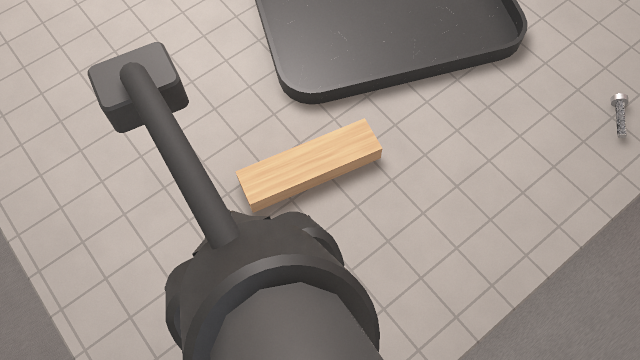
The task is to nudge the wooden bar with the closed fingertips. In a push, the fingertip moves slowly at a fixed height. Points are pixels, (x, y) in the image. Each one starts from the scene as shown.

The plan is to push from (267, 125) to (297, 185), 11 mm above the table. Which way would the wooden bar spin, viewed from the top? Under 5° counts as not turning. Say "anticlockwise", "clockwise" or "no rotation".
anticlockwise

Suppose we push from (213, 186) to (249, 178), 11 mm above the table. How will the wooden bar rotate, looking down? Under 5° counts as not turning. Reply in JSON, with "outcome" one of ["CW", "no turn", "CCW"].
{"outcome": "no turn"}

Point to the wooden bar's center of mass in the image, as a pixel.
(309, 164)
